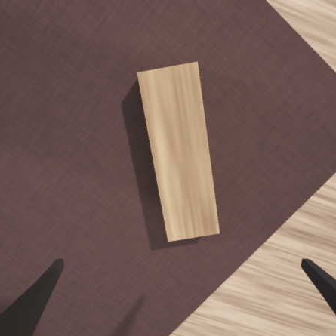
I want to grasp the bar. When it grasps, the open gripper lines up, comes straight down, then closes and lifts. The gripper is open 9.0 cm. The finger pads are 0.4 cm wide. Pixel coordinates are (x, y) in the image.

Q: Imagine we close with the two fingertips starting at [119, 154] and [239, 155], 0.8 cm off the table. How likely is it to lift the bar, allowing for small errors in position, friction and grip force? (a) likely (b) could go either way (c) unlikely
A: a
